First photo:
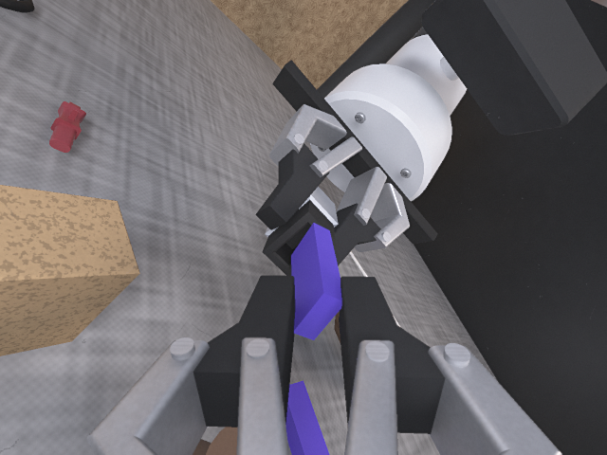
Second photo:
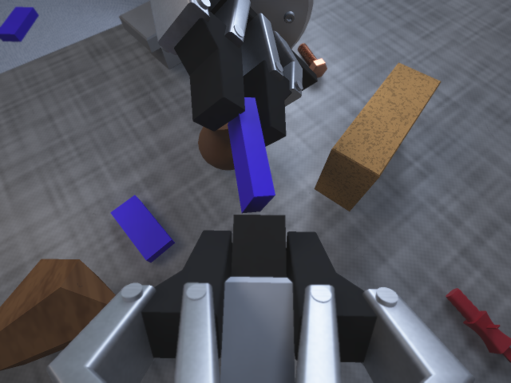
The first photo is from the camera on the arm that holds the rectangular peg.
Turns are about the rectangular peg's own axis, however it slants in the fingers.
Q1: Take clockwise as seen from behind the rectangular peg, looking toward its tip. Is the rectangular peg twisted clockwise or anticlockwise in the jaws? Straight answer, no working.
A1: Clockwise
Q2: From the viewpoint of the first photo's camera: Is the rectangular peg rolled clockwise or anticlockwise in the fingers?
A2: Clockwise
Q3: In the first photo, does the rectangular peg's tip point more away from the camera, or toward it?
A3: Away
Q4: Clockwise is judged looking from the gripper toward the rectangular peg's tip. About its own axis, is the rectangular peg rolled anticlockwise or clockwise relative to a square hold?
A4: Clockwise
